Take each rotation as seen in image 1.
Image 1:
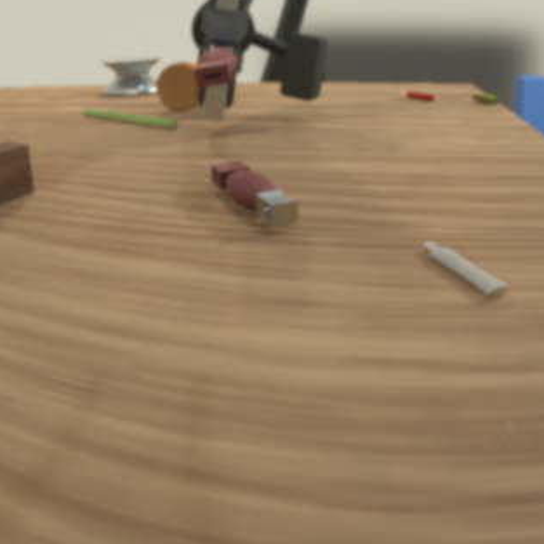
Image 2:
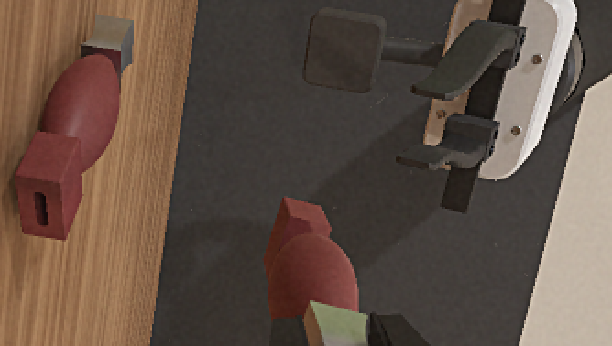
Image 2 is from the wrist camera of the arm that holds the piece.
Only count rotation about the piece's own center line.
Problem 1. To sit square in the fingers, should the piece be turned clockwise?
yes
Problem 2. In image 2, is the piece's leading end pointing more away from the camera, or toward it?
away
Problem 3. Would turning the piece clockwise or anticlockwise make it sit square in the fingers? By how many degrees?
clockwise, 17 degrees
